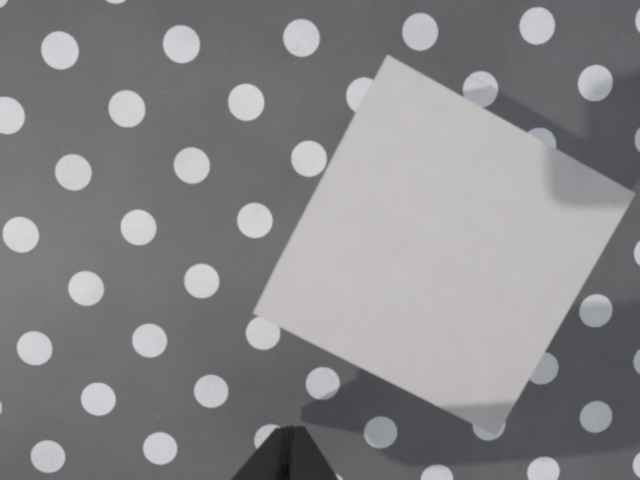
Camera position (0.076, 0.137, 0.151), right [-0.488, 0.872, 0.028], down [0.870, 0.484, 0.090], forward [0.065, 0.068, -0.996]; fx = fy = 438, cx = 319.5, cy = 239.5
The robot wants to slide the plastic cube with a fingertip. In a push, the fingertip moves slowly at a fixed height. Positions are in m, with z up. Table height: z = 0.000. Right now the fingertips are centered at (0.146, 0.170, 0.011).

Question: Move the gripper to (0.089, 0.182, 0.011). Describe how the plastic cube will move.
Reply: It slides, and turns counterclockwise by about 30° (seen from above).

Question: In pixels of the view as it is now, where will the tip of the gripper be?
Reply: (408, 303)
